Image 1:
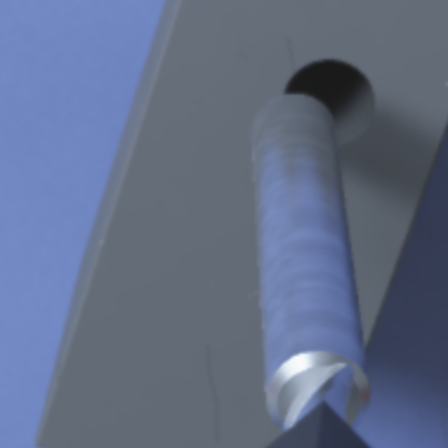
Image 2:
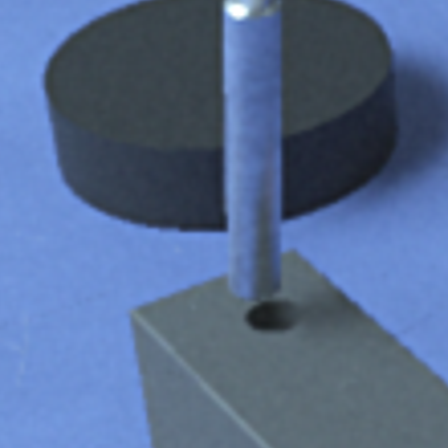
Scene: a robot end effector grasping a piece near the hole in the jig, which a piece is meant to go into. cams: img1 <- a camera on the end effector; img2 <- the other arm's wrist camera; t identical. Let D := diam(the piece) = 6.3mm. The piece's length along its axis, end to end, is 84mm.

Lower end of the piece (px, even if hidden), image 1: [293, 128]
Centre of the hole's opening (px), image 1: [329, 102]
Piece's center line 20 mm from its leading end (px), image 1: [305, 257]
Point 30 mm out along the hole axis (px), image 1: [326, 266]
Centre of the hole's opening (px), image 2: [274, 315]
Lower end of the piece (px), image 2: [255, 288]
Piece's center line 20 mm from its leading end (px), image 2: [253, 142]
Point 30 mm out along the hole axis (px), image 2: [248, 96]
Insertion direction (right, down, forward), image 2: [0.02, 0.80, 0.60]
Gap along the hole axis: 5 mm
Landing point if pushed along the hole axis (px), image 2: [259, 326]
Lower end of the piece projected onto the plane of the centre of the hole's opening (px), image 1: [294, 103]

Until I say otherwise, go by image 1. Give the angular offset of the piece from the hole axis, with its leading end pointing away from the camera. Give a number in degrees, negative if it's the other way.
-4

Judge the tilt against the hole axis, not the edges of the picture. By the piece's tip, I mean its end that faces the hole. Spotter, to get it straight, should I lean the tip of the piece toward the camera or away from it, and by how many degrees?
Away from the camera, 4°

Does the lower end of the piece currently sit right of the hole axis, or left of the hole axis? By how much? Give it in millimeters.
3 mm left

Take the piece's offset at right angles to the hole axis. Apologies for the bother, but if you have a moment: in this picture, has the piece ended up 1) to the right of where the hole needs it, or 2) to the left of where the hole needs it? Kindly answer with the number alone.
2

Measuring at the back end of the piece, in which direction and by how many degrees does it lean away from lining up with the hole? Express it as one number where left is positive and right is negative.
-4°

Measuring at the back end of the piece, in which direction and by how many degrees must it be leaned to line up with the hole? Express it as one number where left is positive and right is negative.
+4°

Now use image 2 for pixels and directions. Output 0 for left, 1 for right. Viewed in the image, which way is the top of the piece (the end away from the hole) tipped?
1

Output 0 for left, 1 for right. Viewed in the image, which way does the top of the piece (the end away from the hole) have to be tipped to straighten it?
0
